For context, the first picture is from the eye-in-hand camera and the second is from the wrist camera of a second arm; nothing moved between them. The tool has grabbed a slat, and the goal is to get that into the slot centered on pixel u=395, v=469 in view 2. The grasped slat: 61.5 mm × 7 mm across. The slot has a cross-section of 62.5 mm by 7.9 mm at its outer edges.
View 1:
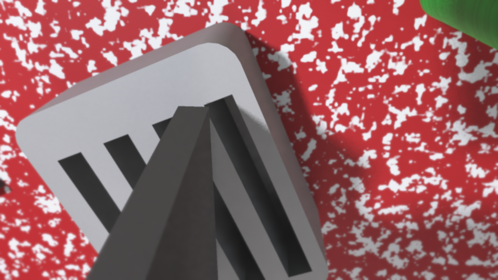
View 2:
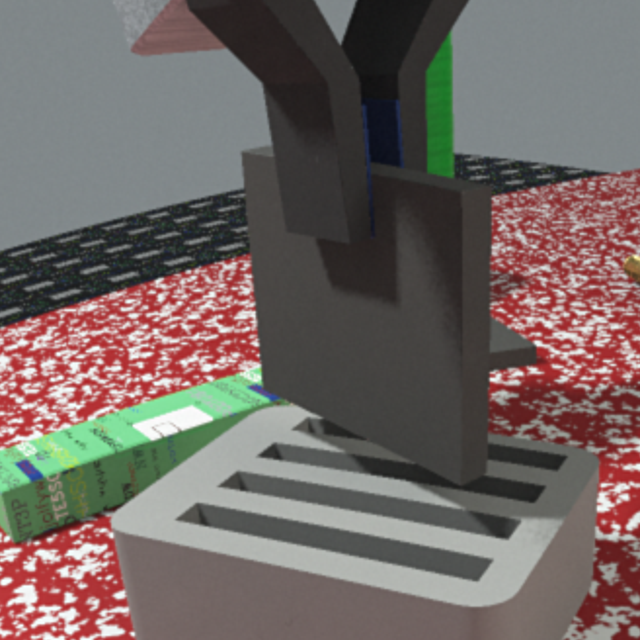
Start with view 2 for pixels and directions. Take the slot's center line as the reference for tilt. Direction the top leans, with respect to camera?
Toward the camera.
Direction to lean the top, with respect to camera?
Away from the camera.
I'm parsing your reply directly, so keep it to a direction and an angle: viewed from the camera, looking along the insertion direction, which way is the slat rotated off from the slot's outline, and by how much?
clockwise 23°
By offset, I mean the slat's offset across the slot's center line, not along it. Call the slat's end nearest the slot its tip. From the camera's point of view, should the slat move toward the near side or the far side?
Toward the near side.
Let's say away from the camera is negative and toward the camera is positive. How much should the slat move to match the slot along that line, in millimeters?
+3 mm
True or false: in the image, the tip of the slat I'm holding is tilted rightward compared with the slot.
False
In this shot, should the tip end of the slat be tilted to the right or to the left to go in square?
It should be tilted to the right.
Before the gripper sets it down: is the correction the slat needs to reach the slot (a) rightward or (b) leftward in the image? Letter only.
a
